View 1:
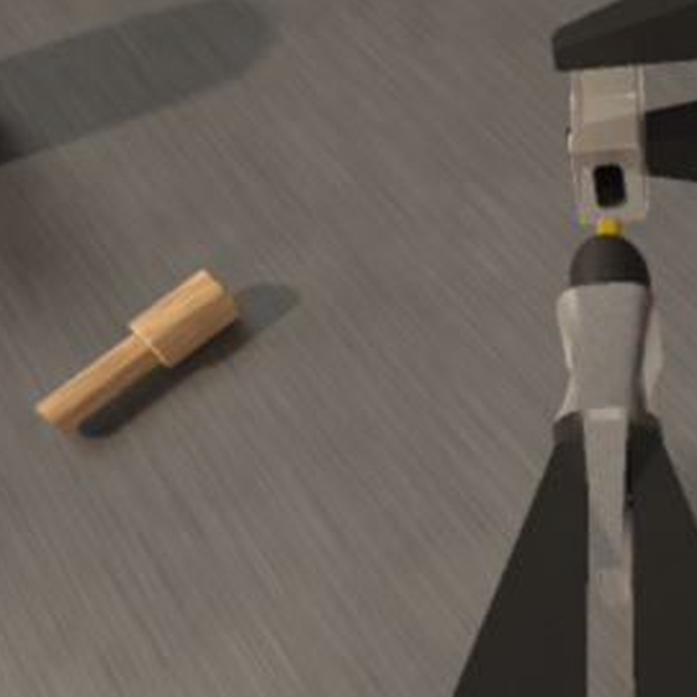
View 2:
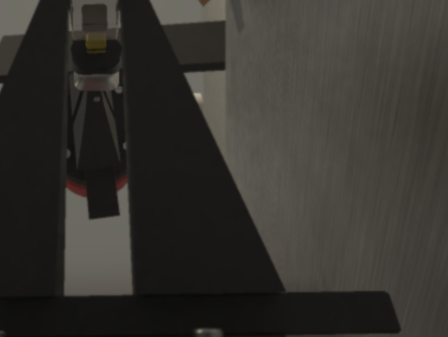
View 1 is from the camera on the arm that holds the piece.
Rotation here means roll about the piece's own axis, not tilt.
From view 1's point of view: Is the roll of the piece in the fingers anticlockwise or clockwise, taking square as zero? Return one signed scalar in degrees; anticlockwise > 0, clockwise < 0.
6

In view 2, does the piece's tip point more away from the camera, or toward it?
Toward

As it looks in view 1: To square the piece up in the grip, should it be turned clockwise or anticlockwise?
Clockwise

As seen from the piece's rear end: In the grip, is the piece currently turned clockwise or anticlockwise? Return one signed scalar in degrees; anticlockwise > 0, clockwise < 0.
6
